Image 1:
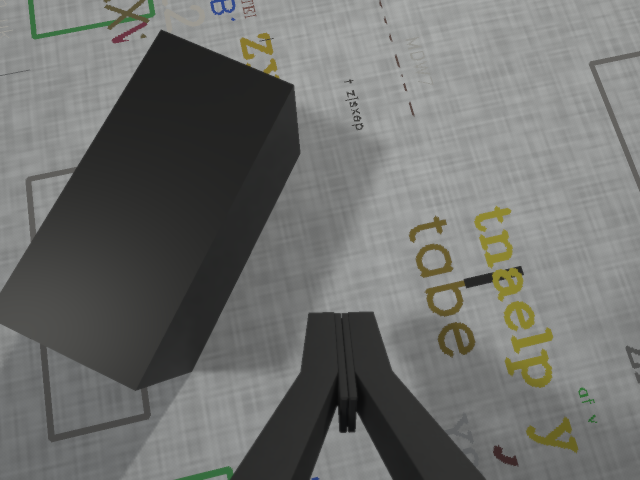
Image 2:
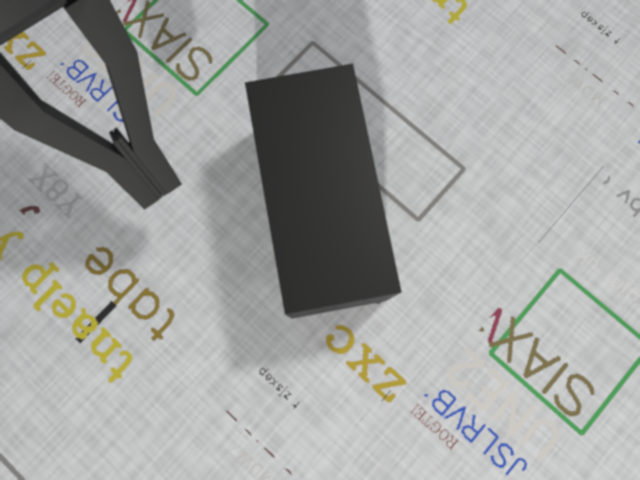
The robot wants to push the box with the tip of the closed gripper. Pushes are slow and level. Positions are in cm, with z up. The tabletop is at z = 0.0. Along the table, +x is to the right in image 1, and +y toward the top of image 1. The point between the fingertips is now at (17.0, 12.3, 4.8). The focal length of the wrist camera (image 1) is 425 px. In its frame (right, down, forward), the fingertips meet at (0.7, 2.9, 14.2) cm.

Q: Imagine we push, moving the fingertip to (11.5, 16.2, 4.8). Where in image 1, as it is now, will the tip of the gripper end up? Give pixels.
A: (184, 214)

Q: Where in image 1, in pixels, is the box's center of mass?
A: (178, 216)

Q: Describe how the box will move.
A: It slides along with almost no turn.
